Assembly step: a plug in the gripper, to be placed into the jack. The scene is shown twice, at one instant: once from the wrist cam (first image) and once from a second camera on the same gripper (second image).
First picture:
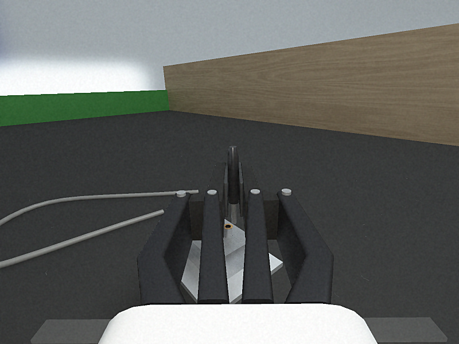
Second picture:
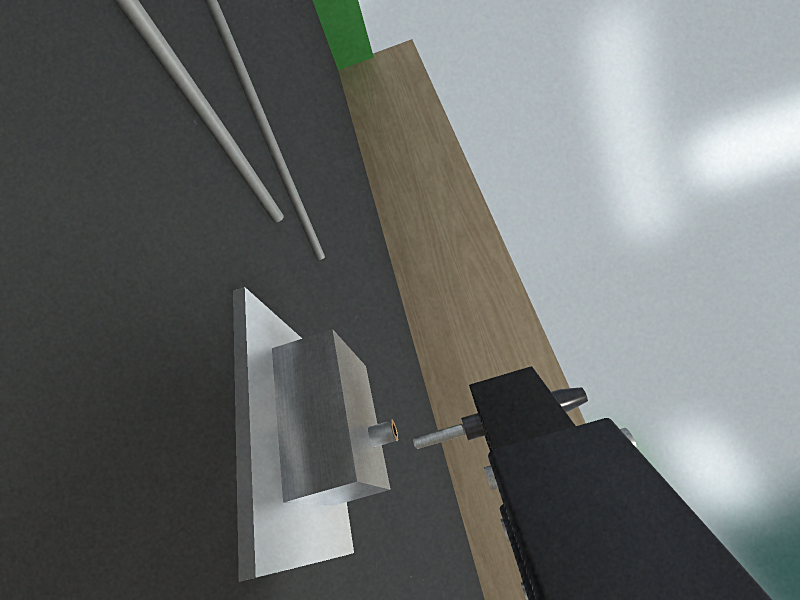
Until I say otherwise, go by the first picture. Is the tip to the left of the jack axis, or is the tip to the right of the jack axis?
right
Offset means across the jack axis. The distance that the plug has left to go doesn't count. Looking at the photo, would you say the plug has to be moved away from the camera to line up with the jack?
Yes
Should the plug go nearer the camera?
No
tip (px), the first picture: (234, 223)
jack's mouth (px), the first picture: (228, 226)
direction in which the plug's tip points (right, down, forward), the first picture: [0.02, 0.93, 0.35]
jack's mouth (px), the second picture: (394, 430)
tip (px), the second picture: (414, 443)
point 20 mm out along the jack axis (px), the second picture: (449, 414)
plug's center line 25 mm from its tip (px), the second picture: (484, 423)
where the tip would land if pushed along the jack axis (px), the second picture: (399, 447)
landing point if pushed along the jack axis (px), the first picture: (234, 229)
